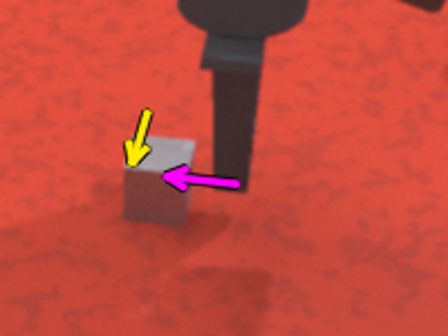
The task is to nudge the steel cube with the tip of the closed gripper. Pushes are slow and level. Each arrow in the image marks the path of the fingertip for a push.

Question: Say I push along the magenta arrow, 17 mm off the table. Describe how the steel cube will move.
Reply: It slides along with almost no turn.
